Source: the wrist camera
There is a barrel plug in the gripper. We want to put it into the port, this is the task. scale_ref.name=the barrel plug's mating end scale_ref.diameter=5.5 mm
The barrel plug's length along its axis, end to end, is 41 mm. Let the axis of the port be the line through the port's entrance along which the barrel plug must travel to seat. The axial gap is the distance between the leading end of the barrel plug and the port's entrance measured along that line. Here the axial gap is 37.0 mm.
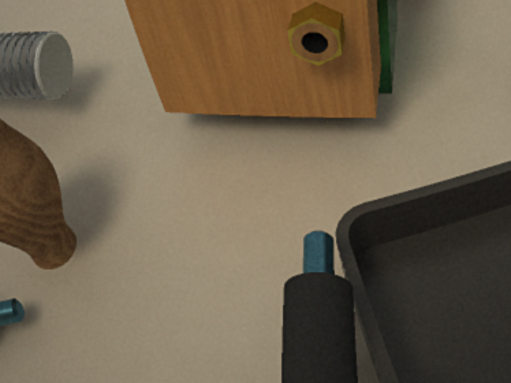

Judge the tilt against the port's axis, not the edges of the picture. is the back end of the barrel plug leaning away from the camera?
no

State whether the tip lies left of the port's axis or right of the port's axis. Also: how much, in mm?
Right, 7.8 mm

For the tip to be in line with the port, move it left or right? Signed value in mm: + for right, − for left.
-7.8

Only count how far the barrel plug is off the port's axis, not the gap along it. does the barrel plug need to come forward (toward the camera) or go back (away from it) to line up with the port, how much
forward, 13.8 mm

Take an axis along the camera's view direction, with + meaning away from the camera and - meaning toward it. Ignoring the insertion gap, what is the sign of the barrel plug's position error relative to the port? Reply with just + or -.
+

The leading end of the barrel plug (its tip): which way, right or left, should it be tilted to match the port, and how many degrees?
Right, 6°

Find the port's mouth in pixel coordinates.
(314, 42)

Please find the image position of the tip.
(318, 236)

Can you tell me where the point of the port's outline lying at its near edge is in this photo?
(316, 32)

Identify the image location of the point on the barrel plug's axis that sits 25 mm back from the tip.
(319, 364)

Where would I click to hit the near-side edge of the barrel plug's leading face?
(320, 230)

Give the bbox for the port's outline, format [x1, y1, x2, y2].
[301, 31, 328, 53]

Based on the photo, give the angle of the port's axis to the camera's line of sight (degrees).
39°

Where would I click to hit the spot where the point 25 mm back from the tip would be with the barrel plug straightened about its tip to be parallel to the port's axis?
(301, 364)

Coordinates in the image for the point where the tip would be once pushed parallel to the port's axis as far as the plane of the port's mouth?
(340, 96)
